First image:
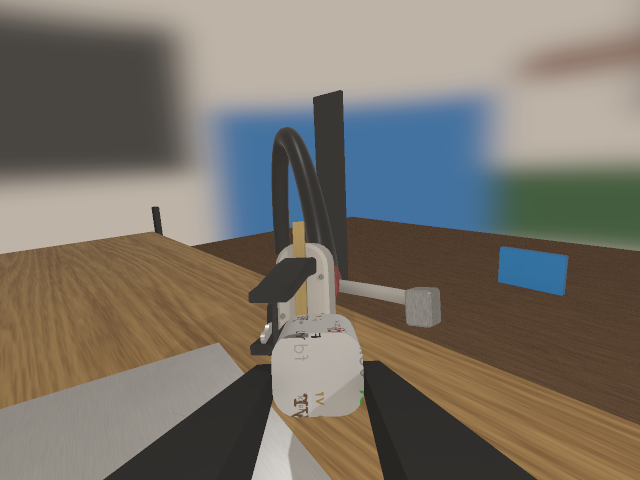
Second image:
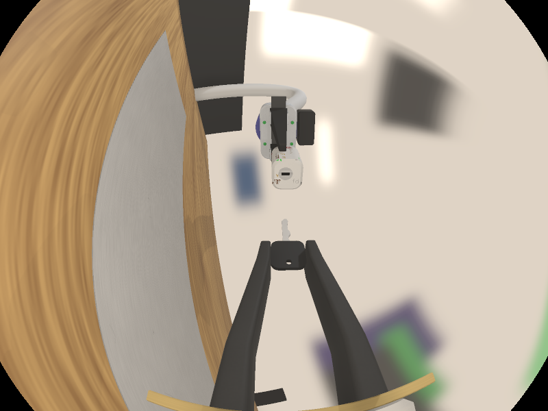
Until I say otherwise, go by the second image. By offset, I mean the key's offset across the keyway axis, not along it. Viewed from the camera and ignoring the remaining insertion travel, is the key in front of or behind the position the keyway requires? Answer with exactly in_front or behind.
behind

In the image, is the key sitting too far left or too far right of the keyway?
Left

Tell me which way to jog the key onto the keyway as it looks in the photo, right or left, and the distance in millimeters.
Right, 4.5 millimeters

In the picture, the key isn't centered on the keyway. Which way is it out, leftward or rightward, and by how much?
Leftward, 4.5 mm
